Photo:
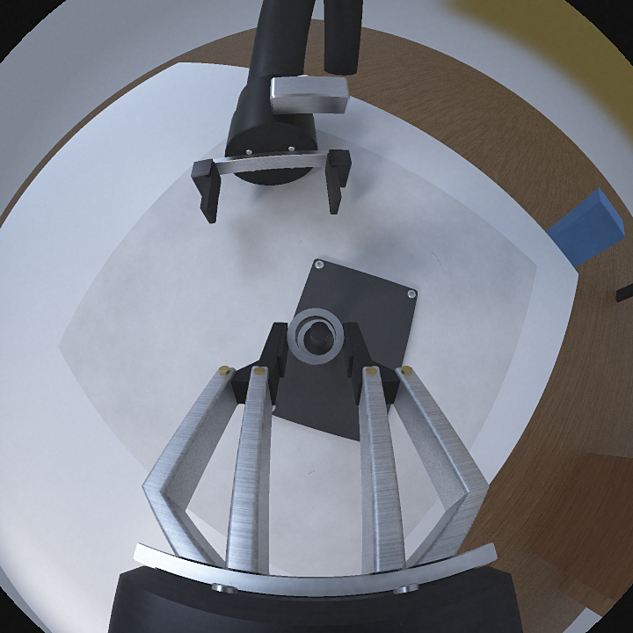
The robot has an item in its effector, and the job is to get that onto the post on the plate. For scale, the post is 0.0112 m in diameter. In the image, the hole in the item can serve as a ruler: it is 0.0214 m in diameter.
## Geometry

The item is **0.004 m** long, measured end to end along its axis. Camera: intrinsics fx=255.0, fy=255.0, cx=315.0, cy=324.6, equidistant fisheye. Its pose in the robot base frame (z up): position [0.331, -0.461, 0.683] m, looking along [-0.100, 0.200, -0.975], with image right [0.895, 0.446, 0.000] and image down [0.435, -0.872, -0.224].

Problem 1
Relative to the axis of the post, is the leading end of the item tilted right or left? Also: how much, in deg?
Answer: 0 degrees

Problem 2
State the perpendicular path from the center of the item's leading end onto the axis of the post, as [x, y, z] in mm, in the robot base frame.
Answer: [-0.4, 6.0, 0.0]

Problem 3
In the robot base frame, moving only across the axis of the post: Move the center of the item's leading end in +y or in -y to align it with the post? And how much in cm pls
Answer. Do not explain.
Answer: +y, 0.6 cm

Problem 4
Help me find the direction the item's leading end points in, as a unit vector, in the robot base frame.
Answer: [0.00, 0.00, -1.00]

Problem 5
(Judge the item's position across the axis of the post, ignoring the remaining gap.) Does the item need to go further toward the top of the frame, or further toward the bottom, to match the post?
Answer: Further toward the top

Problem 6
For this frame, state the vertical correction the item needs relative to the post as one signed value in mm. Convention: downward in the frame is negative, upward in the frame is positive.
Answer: +6 mm

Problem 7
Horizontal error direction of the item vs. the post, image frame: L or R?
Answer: L

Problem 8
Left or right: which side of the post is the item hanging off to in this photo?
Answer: left

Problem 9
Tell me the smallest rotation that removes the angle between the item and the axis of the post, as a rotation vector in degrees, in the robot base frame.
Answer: [0, 0, 0]

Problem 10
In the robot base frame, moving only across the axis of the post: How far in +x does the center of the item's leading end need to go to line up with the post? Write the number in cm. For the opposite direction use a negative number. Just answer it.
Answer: 0.0

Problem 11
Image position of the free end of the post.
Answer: (319, 330)

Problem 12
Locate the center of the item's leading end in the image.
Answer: (315, 337)

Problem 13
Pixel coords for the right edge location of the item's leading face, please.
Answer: (343, 337)

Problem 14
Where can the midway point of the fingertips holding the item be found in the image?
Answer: (315, 333)

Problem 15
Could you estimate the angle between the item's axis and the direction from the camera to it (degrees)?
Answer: 10 degrees

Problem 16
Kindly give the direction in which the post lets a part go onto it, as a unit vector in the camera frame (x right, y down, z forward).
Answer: [0.00, 0.22, 0.97]

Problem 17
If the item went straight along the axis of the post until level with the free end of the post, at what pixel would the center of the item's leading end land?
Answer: (315, 340)

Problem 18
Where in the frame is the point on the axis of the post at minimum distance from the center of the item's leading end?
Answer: (319, 327)

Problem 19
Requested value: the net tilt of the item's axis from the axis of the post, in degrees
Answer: 0 degrees
